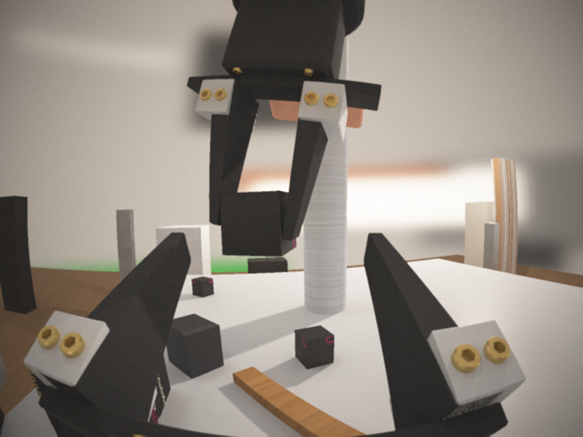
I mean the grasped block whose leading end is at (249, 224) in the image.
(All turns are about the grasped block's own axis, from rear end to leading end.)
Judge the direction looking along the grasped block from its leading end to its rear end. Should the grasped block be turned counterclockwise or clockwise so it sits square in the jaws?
clockwise

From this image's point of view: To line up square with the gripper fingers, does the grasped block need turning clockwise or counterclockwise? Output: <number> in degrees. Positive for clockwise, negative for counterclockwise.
+11
